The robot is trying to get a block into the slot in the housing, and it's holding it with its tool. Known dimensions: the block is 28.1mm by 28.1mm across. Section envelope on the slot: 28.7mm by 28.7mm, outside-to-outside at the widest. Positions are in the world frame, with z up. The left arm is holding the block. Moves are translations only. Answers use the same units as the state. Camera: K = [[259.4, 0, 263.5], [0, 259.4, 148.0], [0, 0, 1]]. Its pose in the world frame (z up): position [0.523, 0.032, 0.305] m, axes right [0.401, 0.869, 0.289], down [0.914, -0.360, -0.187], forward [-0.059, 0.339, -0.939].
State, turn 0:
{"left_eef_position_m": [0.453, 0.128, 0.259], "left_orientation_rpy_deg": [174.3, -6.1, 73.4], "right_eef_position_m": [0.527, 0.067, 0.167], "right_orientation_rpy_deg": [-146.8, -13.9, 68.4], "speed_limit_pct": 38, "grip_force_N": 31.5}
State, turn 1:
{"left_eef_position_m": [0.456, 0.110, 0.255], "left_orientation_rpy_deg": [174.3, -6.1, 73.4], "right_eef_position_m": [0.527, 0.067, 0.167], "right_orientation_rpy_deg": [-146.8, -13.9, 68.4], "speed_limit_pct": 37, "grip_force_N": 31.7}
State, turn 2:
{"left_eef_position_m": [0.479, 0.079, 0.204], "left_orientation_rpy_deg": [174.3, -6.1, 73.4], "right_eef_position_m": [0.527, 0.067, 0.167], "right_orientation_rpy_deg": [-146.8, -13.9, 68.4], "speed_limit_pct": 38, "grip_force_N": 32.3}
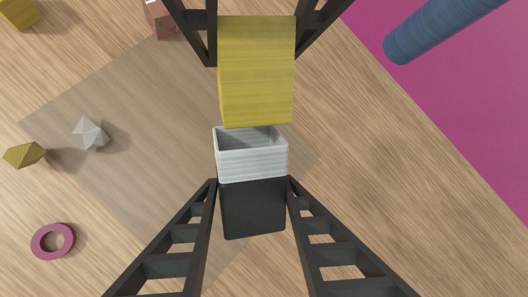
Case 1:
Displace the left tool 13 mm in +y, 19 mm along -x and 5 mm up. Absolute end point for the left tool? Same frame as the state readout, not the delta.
[0.460, 0.092, 0.209]

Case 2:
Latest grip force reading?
32.3 N
